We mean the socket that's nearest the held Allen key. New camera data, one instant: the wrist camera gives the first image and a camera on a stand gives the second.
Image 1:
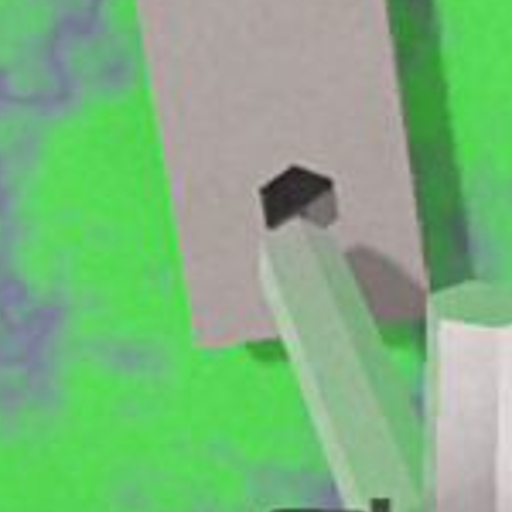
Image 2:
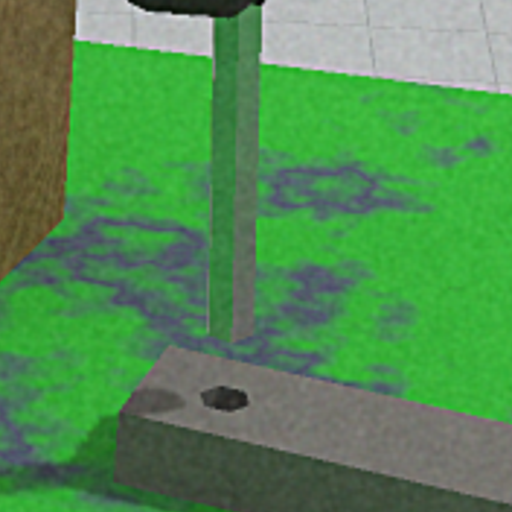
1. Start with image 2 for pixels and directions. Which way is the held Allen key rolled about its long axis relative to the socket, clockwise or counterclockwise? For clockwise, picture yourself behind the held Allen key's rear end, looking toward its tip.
Clockwise

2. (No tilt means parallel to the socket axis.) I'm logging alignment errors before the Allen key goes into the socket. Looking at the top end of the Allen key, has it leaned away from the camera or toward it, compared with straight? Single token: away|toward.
toward

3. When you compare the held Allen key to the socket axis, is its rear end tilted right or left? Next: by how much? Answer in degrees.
Left, 3°

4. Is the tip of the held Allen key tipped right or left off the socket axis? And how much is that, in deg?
Right, 3°
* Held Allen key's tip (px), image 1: (296, 254)
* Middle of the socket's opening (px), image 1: (299, 203)
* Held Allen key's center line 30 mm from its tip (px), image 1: (376, 447)
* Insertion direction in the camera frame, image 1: [-0.01, -0.26, 0.96]
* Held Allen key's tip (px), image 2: (230, 329)
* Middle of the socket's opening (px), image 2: (224, 398)
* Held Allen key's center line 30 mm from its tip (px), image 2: (235, 110)
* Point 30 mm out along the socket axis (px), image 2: (244, 160)
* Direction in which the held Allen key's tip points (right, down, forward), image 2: [0.03, 0.80, 0.60]
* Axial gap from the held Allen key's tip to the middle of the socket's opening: 9.0 mm
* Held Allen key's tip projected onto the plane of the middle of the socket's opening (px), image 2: (224, 398)
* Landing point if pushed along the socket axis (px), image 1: (299, 203)
